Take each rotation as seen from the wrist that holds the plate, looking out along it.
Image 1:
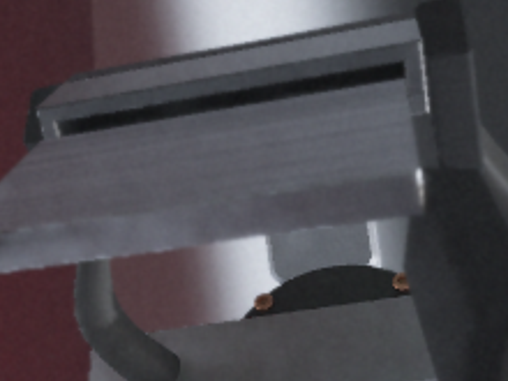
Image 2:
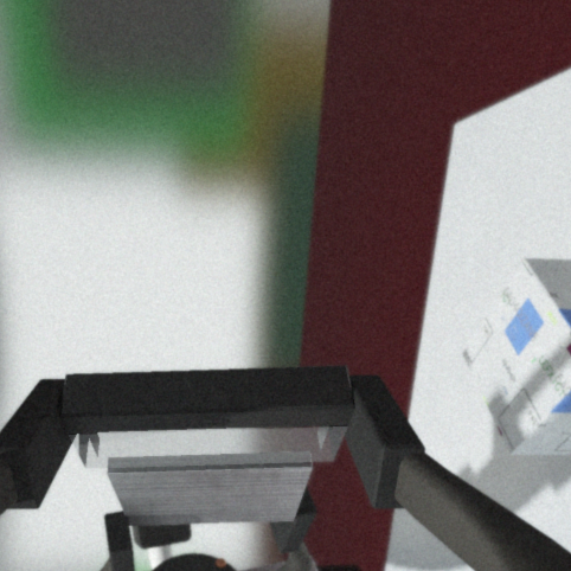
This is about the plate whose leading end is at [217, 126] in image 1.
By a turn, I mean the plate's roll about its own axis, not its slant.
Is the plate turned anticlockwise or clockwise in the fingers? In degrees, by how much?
anticlockwise, 12°
